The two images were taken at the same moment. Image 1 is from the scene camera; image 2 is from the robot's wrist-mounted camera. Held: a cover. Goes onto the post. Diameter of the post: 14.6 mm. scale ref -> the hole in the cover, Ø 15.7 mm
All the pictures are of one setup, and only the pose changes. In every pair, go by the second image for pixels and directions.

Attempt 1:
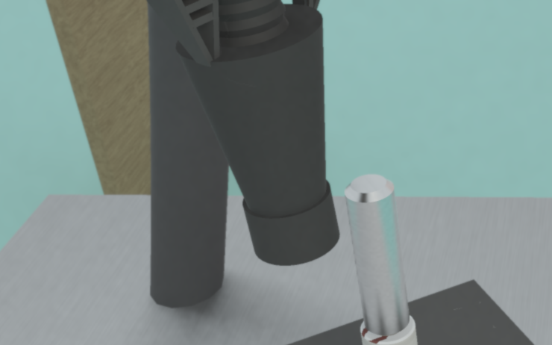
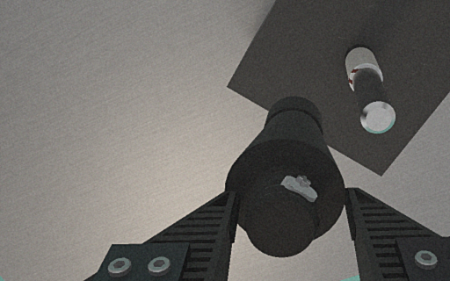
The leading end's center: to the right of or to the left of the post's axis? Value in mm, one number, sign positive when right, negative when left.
-34.7
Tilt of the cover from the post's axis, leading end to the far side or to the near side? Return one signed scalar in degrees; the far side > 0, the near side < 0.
3
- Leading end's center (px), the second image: x=294, y=122
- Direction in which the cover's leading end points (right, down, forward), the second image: [0.03, -0.36, 0.93]

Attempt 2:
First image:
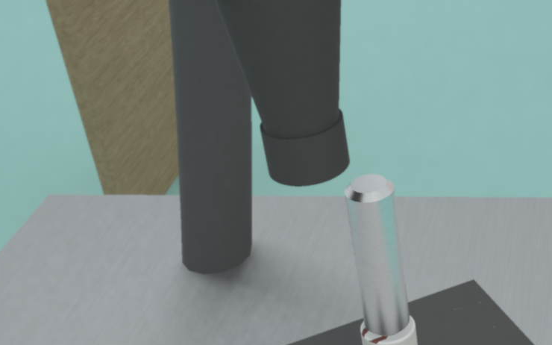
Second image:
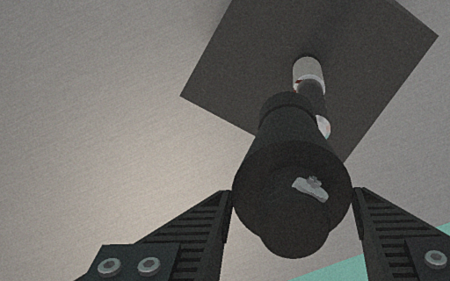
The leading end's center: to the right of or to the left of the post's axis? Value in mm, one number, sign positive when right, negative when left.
-11.1
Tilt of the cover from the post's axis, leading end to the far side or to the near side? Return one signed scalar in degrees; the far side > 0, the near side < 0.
2
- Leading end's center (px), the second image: x=287, y=117
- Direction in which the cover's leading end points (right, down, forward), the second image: [-0.05, -0.39, 0.92]
